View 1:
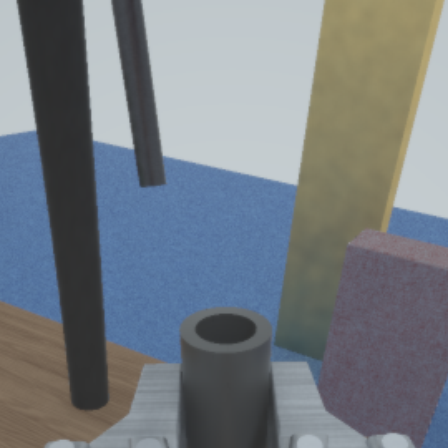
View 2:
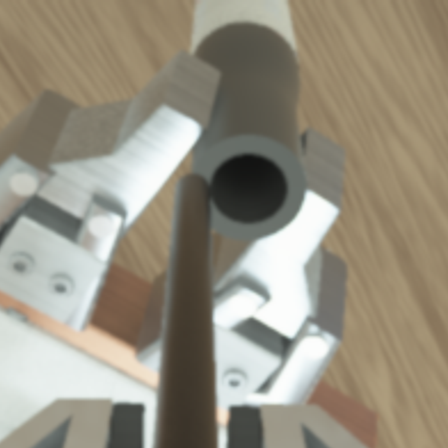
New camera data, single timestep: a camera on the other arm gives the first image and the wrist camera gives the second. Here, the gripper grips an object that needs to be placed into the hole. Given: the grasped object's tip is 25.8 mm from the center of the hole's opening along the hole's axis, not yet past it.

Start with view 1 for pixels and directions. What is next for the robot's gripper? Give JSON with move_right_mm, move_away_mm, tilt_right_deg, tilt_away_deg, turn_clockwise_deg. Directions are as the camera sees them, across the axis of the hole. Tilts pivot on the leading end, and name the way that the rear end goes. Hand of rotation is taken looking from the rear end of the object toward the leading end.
{"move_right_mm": 12.2, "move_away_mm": -5.3, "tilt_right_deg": 4, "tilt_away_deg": -10, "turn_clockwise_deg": 0}
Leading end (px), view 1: (153,185)
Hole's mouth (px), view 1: (225,328)
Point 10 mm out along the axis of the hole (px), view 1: (225,280)
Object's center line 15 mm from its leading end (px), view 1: (138,86)
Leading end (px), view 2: (192,190)
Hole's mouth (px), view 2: (248,188)
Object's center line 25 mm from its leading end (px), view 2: (191,236)
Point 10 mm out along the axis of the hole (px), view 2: (249,215)
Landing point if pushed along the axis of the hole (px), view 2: (196,124)
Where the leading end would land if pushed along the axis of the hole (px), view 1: (163,317)

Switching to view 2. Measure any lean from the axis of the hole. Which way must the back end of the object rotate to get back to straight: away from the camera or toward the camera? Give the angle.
Away from the camera, 11°

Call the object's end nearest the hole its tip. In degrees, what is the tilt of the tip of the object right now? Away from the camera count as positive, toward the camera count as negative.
+11°

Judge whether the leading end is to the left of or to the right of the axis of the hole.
Left

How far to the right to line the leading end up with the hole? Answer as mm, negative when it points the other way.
7.9
